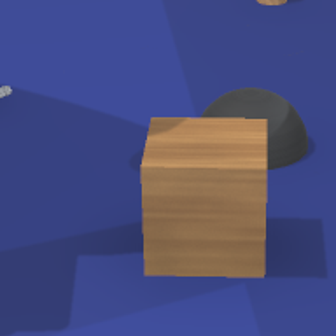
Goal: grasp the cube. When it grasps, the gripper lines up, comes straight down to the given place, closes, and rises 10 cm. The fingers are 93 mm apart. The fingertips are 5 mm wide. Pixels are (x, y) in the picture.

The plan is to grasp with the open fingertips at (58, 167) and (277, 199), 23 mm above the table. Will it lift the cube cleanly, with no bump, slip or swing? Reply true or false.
true
